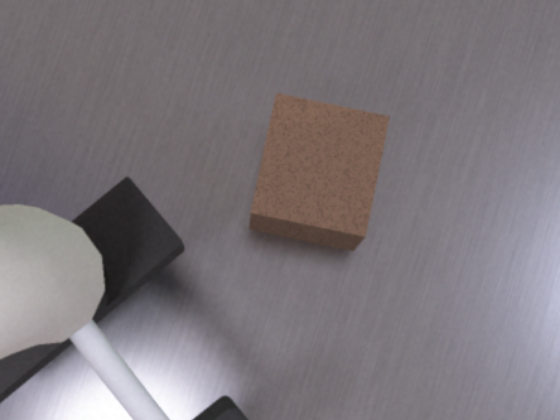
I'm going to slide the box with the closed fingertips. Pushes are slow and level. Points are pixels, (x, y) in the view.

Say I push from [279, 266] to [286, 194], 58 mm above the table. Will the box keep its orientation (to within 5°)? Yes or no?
No
